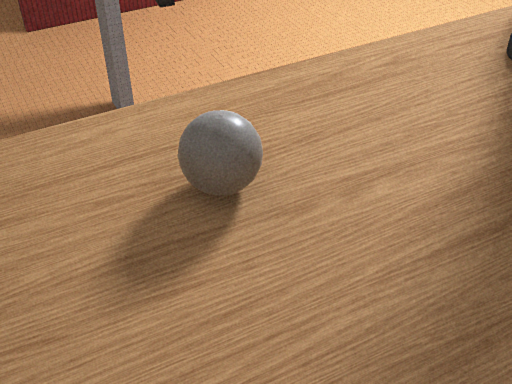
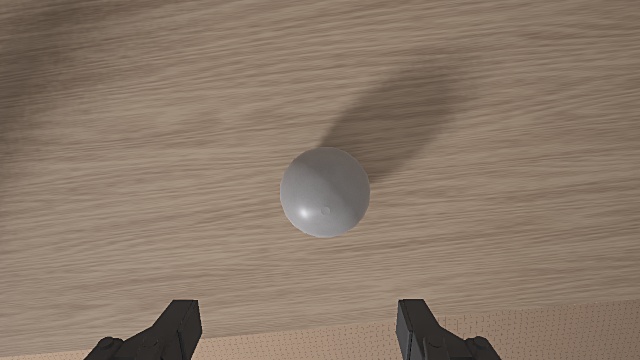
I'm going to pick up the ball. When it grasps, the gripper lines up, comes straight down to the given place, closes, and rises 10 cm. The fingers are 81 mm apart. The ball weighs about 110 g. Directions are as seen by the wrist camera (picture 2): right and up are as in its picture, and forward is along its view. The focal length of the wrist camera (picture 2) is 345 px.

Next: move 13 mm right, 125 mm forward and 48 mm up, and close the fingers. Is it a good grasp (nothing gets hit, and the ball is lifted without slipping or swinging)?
Yes
